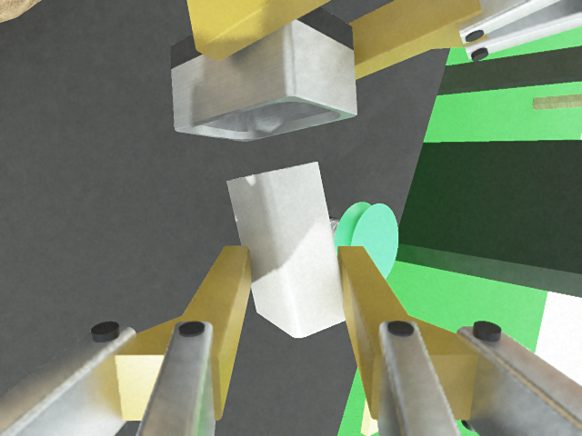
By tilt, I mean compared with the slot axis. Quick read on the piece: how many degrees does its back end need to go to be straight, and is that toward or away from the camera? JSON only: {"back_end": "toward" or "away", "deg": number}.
{"back_end": "toward", "deg": 7}
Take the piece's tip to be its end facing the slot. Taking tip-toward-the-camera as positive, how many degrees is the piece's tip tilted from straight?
7 degrees
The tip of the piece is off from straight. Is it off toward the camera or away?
toward
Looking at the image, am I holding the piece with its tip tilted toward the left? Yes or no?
Yes
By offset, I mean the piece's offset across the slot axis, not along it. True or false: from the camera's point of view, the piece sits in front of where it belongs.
False
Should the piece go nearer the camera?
Yes
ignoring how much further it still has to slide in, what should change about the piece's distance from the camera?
make it closer
